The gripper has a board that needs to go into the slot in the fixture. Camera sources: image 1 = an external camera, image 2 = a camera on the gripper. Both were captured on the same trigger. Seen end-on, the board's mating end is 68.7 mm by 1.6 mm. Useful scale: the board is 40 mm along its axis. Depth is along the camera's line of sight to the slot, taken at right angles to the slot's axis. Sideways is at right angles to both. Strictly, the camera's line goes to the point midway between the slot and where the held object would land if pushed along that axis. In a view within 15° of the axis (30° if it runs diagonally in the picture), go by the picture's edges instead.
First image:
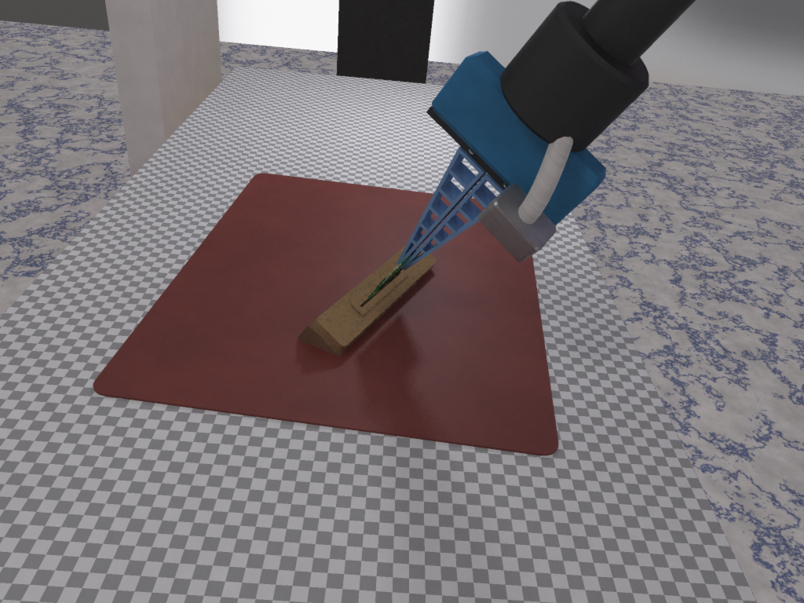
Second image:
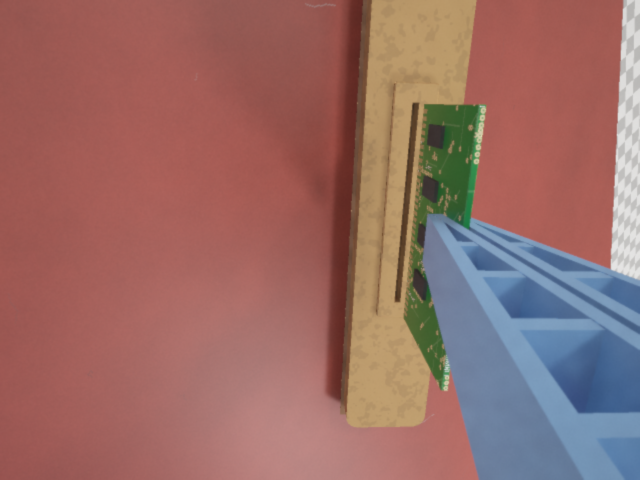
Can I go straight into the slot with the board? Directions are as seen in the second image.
Yes. It's lined up and straight, so push it straight in.

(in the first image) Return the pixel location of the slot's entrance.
(381, 288)

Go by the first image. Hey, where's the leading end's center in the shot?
(388, 280)

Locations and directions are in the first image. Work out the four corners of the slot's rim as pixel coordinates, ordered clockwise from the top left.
(360, 305), (398, 271), (400, 273), (362, 307)

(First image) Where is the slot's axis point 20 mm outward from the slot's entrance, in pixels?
(393, 275)

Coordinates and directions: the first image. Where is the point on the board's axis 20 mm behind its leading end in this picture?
(401, 267)

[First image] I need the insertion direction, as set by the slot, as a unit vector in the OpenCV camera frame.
[-0.53, 0.55, 0.65]

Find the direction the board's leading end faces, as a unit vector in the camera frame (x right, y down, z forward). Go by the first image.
[-0.53, 0.54, 0.65]

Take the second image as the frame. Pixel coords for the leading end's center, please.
(415, 218)

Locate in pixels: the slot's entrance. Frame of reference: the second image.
(405, 209)

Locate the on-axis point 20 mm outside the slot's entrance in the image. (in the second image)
(422, 224)

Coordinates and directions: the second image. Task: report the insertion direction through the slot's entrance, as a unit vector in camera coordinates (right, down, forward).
[-0.06, -0.30, 0.95]

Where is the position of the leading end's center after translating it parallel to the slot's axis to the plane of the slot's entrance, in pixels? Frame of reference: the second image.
(405, 209)

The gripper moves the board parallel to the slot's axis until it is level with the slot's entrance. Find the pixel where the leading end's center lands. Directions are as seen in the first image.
(381, 288)
